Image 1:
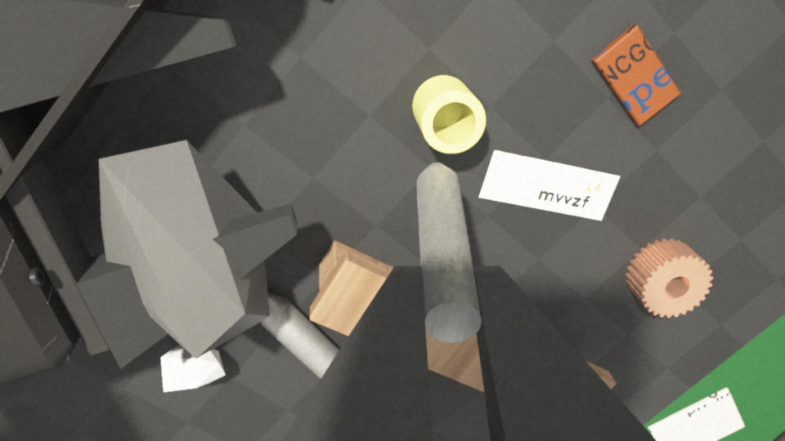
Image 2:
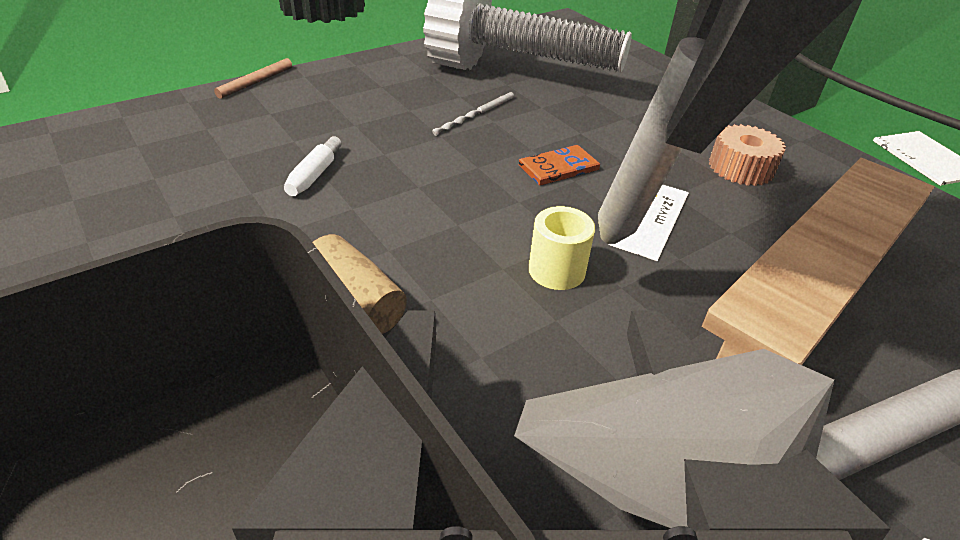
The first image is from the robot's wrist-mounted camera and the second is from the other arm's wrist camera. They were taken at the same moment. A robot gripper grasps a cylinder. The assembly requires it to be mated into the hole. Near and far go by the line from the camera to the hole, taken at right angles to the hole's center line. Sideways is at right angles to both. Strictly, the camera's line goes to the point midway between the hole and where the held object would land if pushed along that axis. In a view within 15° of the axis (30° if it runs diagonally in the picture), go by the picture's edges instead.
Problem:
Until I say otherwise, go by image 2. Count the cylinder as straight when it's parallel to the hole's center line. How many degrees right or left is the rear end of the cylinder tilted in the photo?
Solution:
10° right.

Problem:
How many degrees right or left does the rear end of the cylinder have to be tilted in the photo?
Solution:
10° left.

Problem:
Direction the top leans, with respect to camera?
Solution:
Toward the camera.

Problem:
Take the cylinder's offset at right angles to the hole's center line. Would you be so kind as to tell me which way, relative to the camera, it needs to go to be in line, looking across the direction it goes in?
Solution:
Away from the camera

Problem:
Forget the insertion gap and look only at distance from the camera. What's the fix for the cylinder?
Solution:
Move it away from the camera.

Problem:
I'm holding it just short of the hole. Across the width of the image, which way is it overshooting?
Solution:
To the right.

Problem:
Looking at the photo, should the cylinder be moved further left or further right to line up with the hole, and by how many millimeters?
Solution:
Further left, 14.7 mm

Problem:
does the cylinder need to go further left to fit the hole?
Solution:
yes
